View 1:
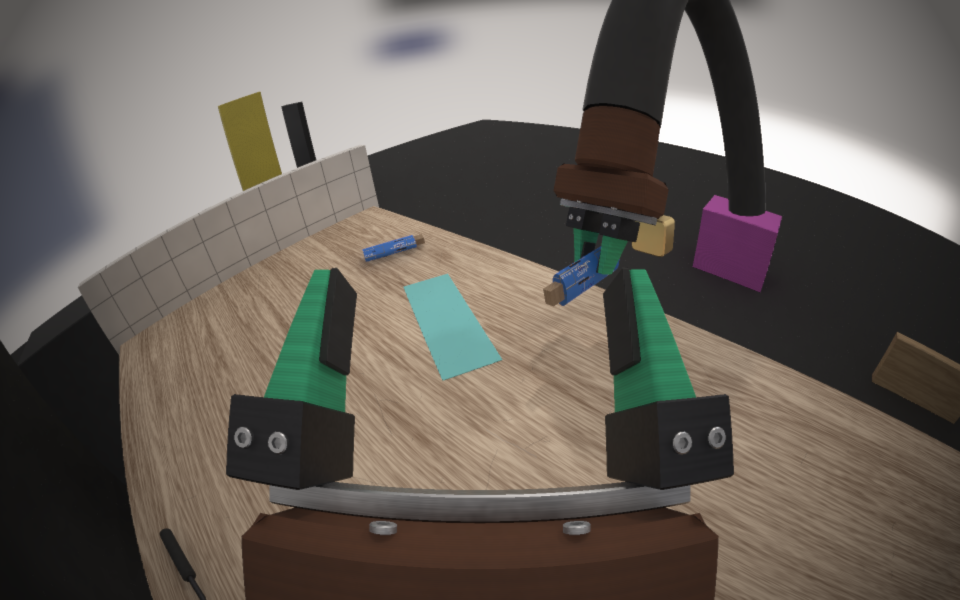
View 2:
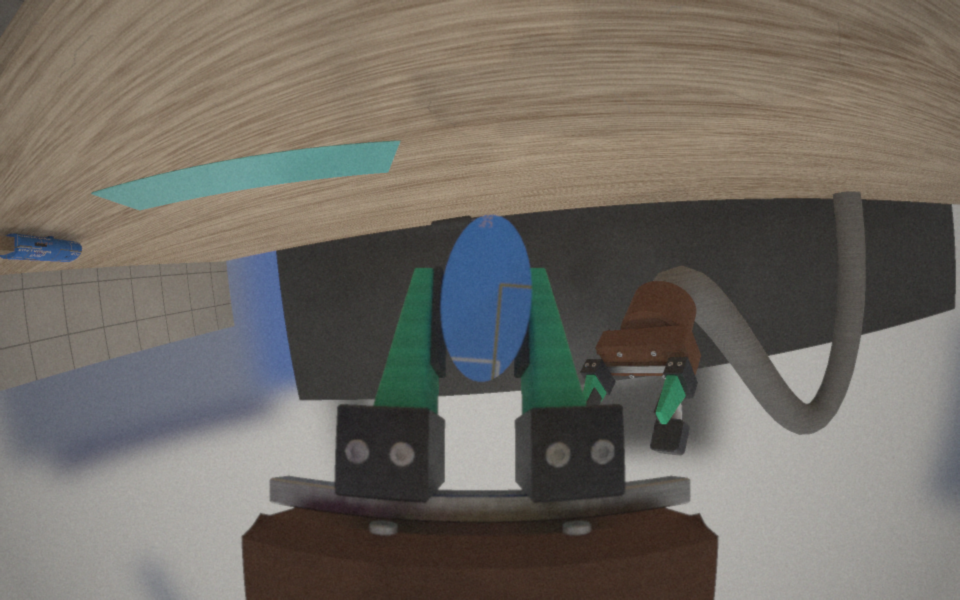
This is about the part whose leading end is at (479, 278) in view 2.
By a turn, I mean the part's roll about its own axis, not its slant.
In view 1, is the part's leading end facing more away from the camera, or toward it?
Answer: toward

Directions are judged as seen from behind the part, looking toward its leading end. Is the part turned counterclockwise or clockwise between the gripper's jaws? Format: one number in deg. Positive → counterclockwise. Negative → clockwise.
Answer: -4.5

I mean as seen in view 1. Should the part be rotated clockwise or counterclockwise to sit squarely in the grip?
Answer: clockwise
